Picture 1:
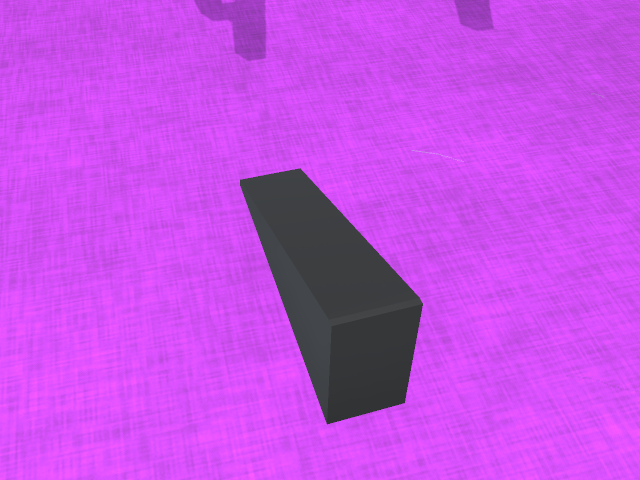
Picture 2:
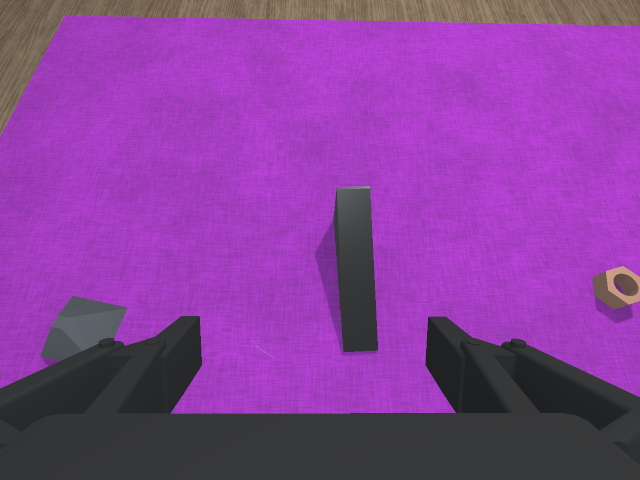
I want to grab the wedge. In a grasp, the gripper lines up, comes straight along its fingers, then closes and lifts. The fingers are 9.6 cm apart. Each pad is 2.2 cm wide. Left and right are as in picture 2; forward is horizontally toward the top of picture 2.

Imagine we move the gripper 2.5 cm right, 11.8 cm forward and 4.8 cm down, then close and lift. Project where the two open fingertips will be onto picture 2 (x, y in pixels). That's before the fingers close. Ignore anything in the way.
(282, 179) and (419, 180)

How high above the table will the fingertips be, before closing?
4.6 cm

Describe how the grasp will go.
It's held firmly, and lifts cleanly.

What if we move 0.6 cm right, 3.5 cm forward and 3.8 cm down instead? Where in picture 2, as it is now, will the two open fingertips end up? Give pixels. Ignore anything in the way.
(240, 290) and (409, 290)

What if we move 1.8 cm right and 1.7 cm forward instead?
(246, 302) and (460, 303)

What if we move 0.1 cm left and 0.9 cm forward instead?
(202, 320) and (421, 320)

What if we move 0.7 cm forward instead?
(203, 323) and (424, 324)
